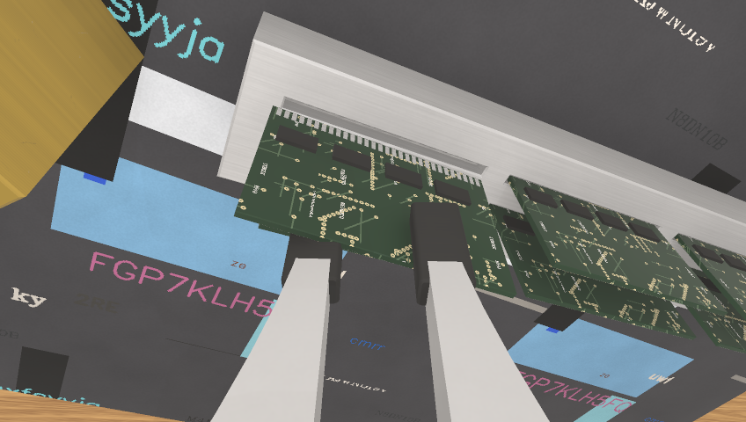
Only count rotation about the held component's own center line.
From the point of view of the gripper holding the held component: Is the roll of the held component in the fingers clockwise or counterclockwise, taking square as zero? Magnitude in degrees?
clockwise, 21°
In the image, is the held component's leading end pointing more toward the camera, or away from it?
away
